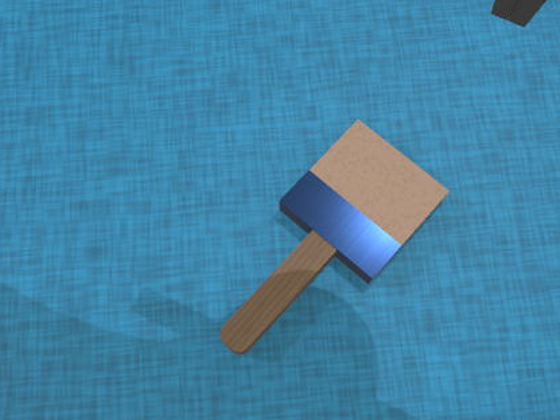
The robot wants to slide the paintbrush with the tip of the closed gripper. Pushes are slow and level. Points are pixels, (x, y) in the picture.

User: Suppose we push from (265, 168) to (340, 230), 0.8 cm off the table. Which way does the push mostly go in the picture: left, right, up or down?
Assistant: right

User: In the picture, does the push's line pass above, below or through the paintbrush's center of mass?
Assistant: Through it

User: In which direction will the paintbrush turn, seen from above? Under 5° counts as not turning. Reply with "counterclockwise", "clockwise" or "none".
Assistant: none
